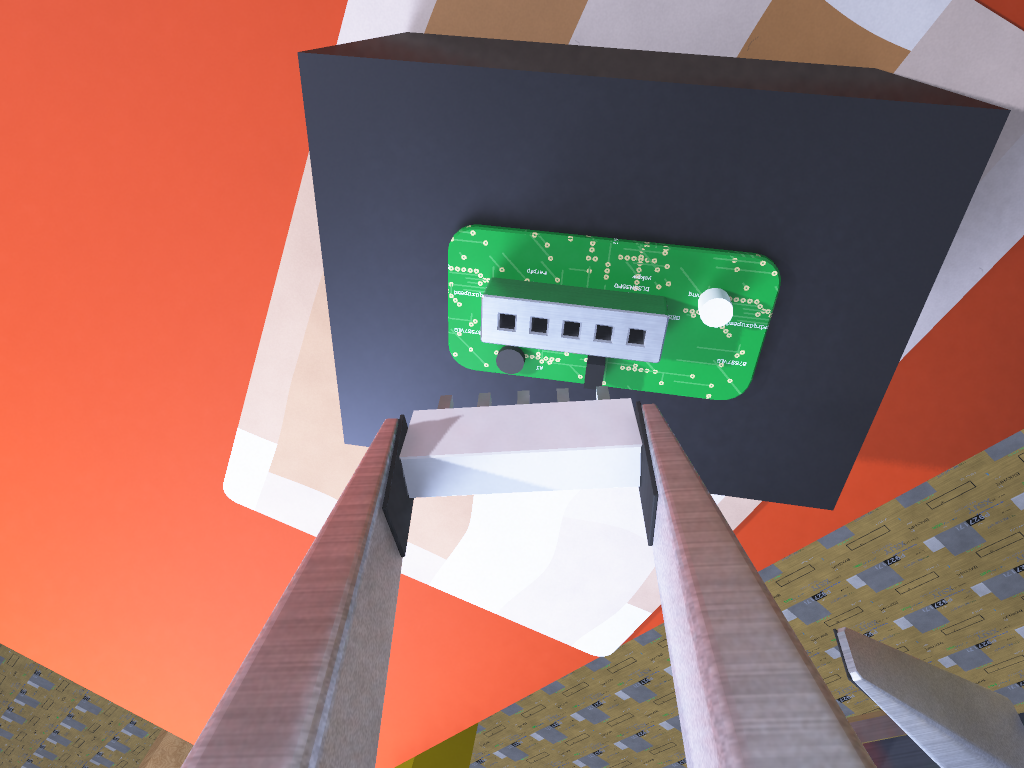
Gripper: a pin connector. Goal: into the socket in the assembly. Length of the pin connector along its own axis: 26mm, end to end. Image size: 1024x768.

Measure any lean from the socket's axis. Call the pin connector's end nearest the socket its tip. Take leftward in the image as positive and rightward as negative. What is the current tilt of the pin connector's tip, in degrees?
7°

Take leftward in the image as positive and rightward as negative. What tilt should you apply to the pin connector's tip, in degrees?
-7°

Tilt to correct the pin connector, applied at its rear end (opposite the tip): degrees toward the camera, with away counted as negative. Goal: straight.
-3°

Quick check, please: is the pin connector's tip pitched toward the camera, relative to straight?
No

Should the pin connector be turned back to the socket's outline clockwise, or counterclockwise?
clockwise

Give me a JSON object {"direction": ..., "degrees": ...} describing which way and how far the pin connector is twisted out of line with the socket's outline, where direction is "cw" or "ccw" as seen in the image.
{"direction": "ccw", "degrees": 8}

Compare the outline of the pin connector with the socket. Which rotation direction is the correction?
Clockwise

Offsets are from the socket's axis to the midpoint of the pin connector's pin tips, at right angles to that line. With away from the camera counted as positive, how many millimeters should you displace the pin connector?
-1.6 mm

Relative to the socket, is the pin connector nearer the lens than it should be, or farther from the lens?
Farther

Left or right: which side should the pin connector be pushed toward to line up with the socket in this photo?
right
